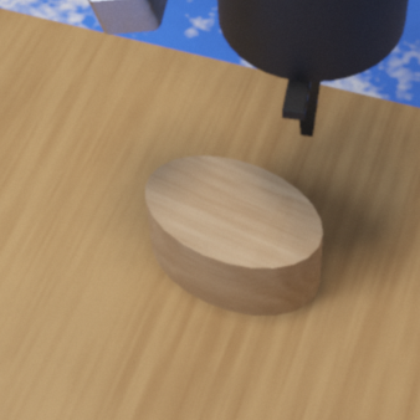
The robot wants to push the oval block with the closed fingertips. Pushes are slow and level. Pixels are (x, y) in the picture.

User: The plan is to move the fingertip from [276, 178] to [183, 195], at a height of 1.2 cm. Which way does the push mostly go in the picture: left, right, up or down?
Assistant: left

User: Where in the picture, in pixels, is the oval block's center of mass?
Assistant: [233, 235]

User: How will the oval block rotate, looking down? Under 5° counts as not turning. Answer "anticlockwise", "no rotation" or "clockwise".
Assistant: anticlockwise
